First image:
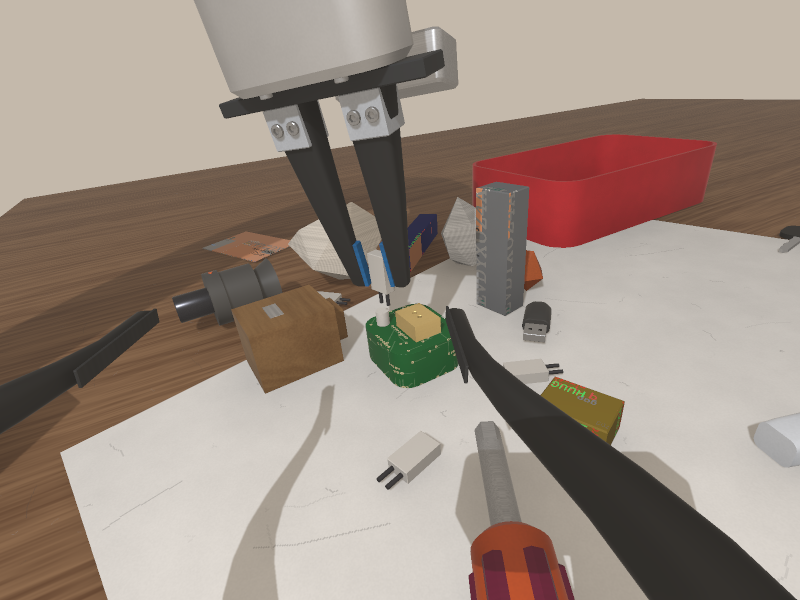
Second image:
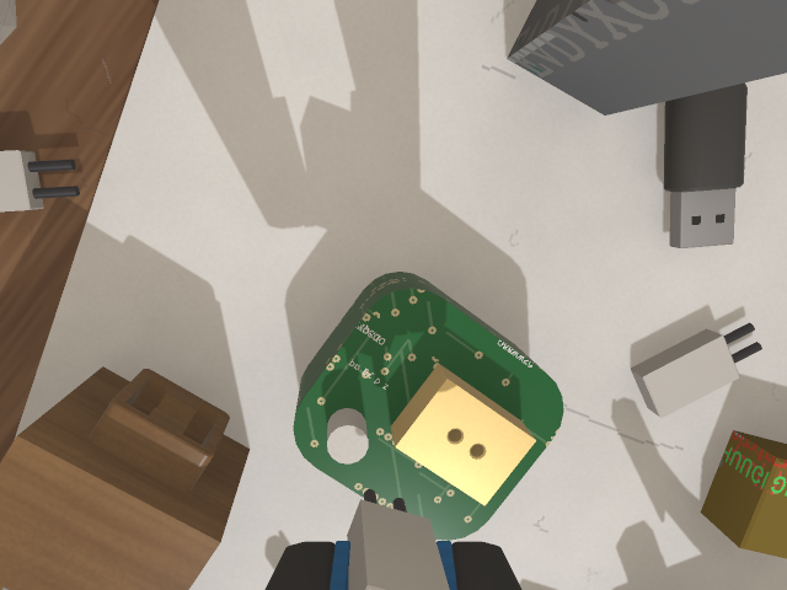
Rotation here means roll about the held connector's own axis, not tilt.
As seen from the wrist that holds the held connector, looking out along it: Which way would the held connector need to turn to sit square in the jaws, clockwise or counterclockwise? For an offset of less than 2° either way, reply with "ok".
Counterclockwise
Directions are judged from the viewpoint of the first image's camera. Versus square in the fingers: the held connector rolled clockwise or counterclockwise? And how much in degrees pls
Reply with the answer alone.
20° clockwise
